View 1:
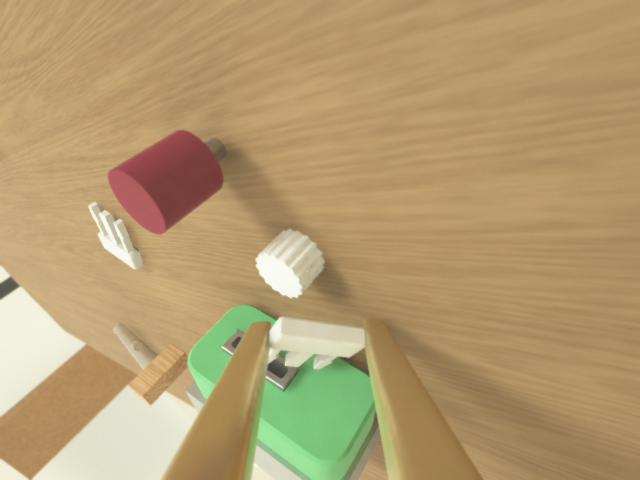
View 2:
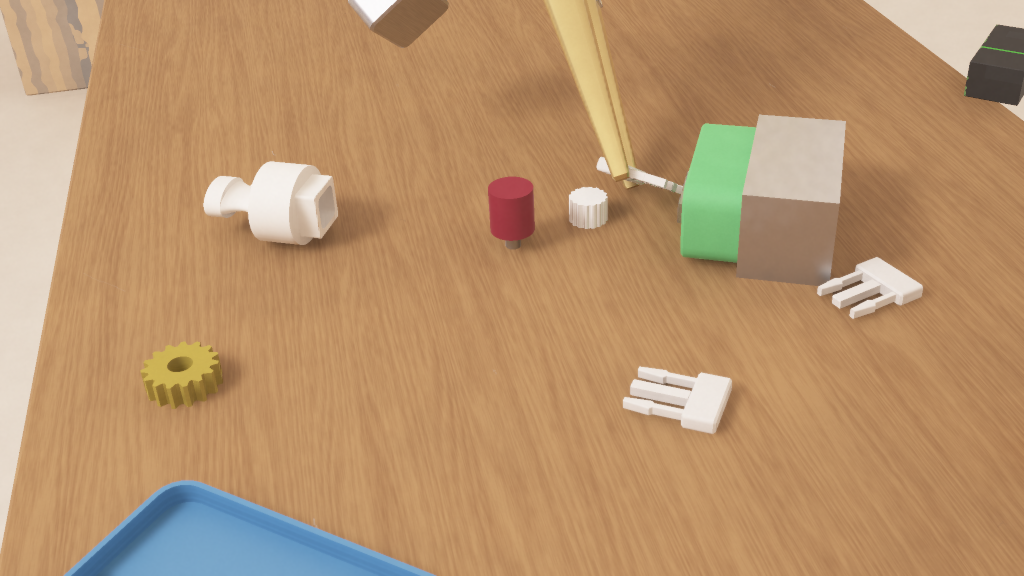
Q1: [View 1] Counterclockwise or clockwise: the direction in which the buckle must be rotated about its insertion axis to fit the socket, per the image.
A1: clockwise
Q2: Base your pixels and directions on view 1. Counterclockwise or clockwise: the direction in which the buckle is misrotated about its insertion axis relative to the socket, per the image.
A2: counterclockwise
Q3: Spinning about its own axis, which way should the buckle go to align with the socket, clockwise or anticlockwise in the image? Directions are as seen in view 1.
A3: It should go clockwise.
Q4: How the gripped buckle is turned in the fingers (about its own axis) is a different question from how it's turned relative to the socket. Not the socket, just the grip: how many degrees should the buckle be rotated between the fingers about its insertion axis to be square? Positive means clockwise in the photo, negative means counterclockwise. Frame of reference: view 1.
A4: -2°
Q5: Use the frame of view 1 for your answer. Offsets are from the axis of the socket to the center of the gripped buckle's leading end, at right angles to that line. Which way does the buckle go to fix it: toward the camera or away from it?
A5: Away from the camera, 9 mm.
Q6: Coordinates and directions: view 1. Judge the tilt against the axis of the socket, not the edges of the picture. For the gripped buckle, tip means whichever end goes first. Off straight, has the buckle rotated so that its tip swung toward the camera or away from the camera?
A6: Away from the camera
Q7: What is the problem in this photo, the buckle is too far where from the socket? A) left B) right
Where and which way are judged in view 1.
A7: B
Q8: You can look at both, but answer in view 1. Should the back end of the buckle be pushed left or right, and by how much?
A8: Left, 16°
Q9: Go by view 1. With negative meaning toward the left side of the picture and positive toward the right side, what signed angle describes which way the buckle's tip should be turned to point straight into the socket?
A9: +16°
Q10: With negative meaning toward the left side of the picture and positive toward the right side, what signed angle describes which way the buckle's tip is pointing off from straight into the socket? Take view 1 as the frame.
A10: -16°
